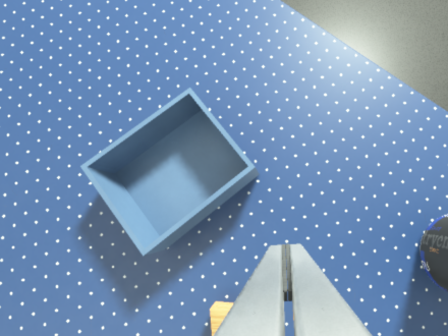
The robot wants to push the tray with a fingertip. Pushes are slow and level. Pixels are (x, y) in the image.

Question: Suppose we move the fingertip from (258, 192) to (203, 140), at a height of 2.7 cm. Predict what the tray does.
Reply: It slides, and turns counterclockwise by about 30° (seen from above).
